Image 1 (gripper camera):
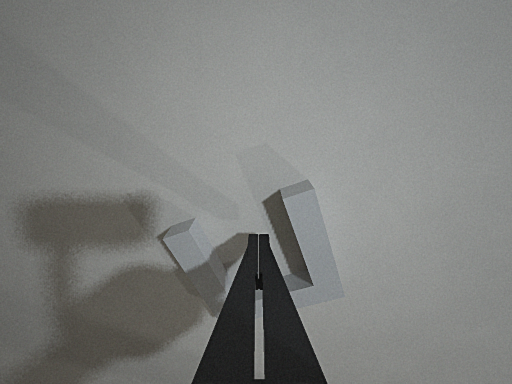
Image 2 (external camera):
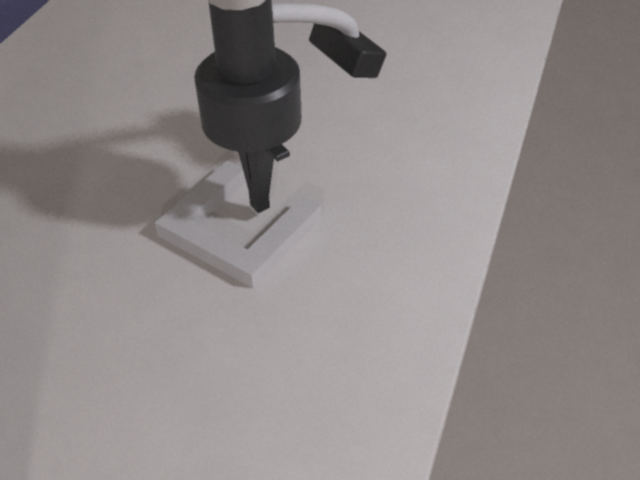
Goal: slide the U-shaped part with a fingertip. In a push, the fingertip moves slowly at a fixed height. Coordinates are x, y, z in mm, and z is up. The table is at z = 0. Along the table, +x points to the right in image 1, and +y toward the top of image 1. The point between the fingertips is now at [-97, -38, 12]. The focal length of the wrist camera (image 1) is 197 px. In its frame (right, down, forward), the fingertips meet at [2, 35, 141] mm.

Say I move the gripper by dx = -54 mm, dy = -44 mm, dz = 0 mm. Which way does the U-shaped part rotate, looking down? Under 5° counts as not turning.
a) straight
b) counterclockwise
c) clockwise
b

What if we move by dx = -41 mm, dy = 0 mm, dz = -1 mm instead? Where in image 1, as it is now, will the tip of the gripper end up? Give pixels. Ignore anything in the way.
[202, 239]

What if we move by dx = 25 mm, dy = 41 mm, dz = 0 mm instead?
[298, 188]
